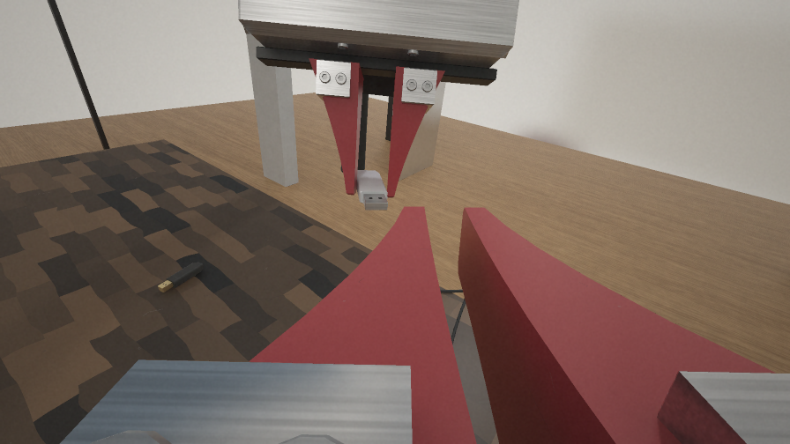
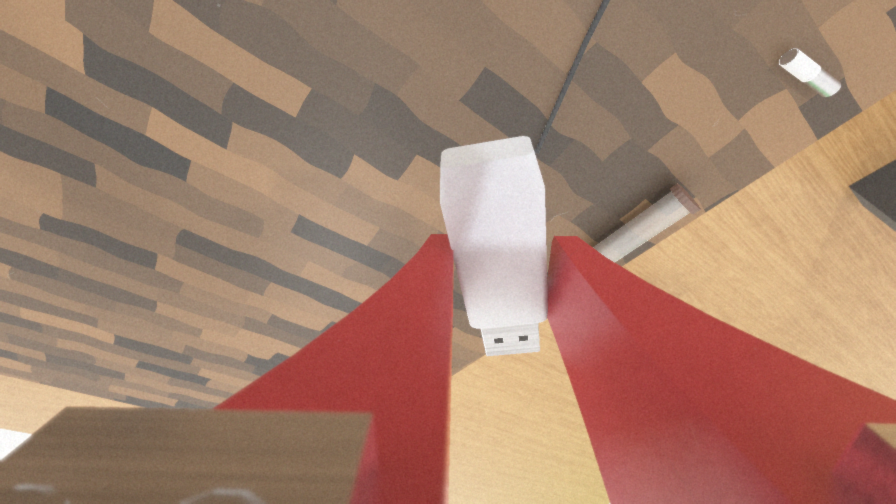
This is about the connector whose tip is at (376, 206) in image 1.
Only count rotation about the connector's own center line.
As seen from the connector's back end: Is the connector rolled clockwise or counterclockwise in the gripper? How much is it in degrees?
0 degrees
